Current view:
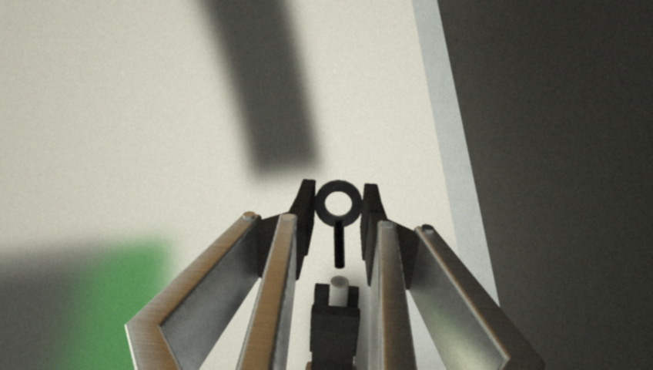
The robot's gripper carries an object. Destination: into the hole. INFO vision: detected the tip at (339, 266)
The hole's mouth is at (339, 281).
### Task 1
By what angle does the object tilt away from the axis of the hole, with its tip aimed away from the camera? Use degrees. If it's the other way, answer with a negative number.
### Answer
-10
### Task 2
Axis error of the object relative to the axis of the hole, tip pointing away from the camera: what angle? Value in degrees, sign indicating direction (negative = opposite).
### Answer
-10
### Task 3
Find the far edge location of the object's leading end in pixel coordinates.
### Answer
(339, 264)
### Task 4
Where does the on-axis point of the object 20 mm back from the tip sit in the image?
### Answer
(338, 231)
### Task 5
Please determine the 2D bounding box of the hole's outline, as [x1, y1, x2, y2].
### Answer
[333, 277, 345, 285]
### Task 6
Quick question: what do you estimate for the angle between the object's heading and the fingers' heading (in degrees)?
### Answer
100
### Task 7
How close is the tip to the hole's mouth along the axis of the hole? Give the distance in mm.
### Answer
10.2 mm
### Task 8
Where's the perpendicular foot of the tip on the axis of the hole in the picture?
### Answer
(340, 266)
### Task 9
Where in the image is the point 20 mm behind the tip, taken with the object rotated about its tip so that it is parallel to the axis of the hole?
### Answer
(342, 234)
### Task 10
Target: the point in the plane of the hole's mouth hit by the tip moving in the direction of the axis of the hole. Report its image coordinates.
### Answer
(338, 281)
